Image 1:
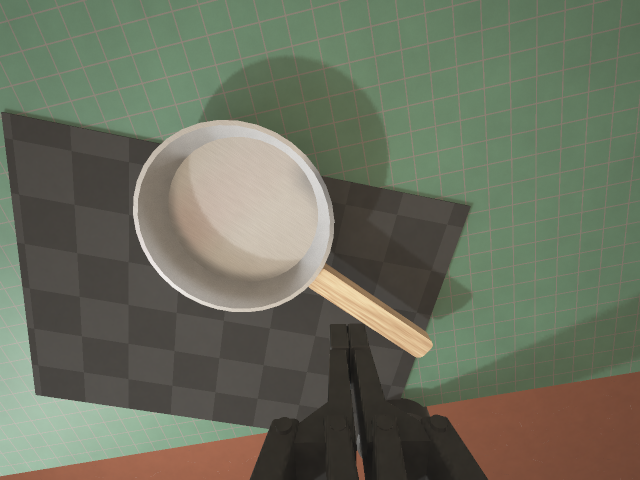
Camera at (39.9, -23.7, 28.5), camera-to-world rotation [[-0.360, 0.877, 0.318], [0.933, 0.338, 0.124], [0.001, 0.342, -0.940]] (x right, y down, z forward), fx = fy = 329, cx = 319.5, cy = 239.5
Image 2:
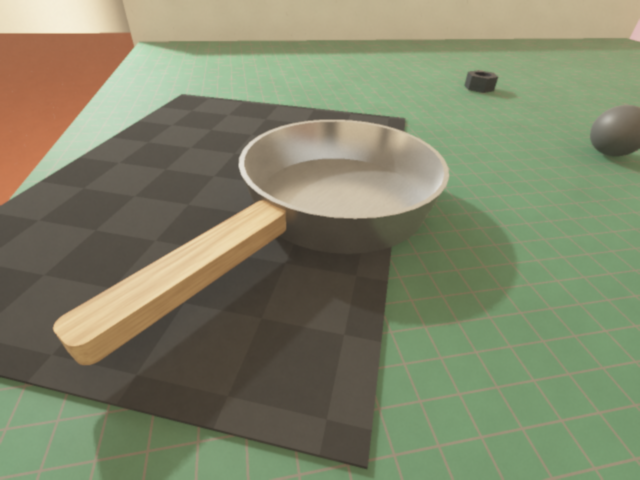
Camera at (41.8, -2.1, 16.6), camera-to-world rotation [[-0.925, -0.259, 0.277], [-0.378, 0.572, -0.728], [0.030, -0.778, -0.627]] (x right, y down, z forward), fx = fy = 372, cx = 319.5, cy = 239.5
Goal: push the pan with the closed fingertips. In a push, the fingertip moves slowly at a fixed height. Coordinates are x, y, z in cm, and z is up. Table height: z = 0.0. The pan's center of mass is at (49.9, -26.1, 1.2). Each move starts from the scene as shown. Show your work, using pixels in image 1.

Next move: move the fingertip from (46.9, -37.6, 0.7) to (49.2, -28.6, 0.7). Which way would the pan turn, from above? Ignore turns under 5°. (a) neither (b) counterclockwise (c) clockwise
Center of mass: (251, 224)
Path: (127, 139) to (228, 205)
Looking along the push, its line passes 0.1 cm left of the center of mass.
That leaves almost no lever to turn it.
Answer: a

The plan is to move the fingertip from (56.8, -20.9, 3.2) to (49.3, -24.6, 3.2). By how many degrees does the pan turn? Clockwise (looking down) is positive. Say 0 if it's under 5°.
Center of mass: (251, 224)
Path: (280, 318) to (267, 230)
Looking along the push, its line passes 1.7 cm right of the center of mass.
Pushing on the right turns it counterclockwise.
Answer: -13

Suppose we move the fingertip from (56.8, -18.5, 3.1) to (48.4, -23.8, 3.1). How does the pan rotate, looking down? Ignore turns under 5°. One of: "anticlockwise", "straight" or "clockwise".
Center of mass: (251, 224)
Path: (305, 326) to (280, 223)
Looking along the push, its line passes 2.8 cm right of the center of mass.
Pushing on the right turns it counterclockwise.
Answer: anticlockwise

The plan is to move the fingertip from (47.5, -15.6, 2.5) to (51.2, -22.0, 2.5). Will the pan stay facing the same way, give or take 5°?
Center of mass: (251, 224)
Path: (375, 246) to (290, 258)
Looking along the push, its line passes 3.2 cm left of the center of mass.
Pushing on the left turns it clockwise.
Answer: No.

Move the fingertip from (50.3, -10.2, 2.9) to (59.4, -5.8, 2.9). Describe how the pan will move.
Center of mass: (251, 224)
Path: (419, 296) to (417, 385)
Looking along the push, its line passes 14.2 cm left of the center of mass.
Pushing on the left turns it clockwise.
Answer: It slides, and turns clockwise by about 10° (seen from above).

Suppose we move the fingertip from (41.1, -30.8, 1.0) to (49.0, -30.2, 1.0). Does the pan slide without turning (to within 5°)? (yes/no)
Center of mass: (251, 224)
Path: (227, 99) to (208, 196)
Looking along the push, its line passes 4.0 cm right of the center of mass.
Pushing on the right turns it counterclockwise.
Answer: no

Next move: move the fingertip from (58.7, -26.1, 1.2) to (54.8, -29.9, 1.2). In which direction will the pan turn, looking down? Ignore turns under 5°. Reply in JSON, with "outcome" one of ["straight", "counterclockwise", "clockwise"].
Center of mass: (251, 224)
Path: (224, 306) to (195, 258)
Looking along the push, its line passes 6.2 cm left of the center of mass.
Pushing on the left turns it clockwise.
Answer: {"outcome": "clockwise"}
